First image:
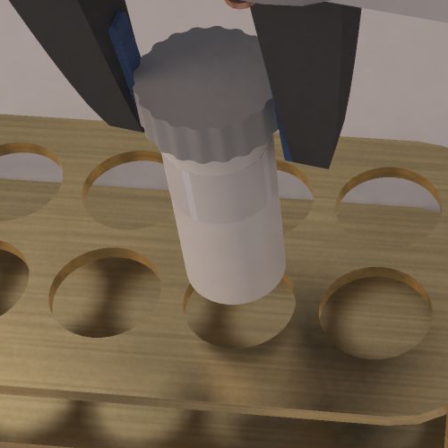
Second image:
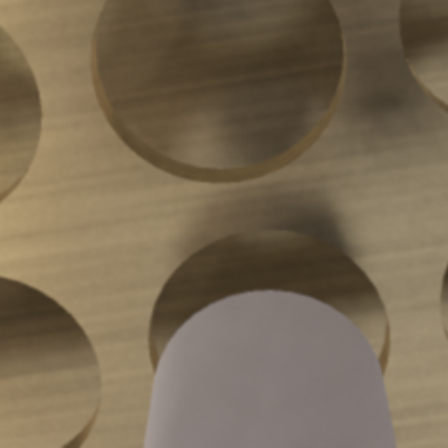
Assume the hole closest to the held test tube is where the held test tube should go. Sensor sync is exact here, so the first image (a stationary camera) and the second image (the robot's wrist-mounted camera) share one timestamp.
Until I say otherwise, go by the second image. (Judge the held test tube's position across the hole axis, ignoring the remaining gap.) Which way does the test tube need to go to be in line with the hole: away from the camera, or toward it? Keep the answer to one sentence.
It needs to go away from the camera.
